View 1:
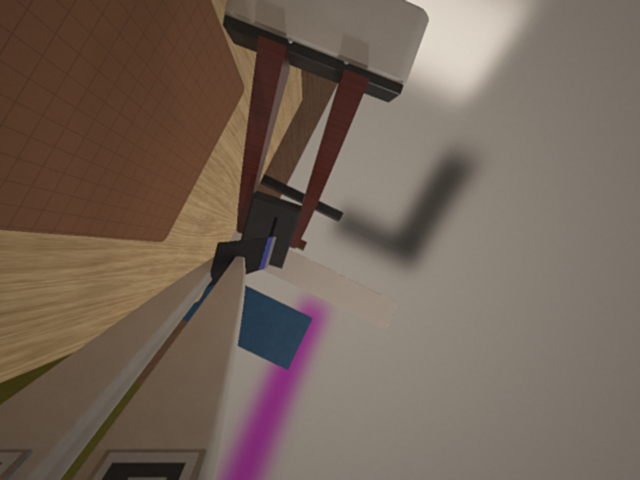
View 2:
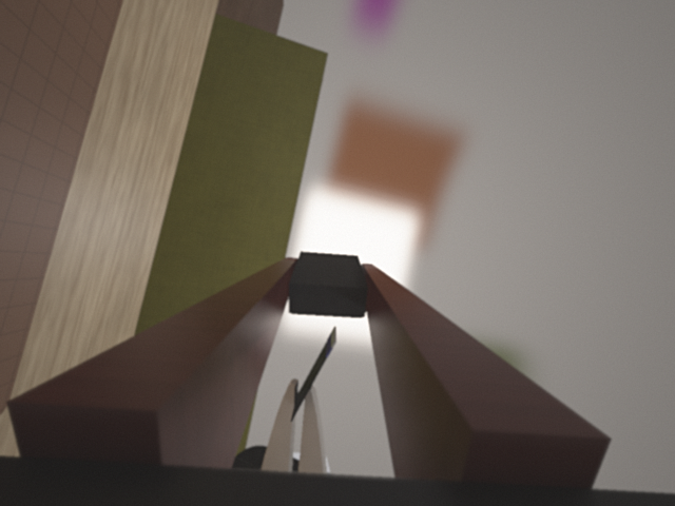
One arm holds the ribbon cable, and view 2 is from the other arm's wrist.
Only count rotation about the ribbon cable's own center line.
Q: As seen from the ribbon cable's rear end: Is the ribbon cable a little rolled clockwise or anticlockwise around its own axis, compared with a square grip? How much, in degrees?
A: 18° clockwise

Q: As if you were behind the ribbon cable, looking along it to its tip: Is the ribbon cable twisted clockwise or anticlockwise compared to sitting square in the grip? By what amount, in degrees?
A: 18° clockwise

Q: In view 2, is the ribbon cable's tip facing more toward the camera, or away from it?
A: toward

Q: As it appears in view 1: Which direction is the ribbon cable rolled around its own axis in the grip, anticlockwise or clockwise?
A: clockwise

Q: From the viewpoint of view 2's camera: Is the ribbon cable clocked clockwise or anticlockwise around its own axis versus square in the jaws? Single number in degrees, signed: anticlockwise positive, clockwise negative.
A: +18
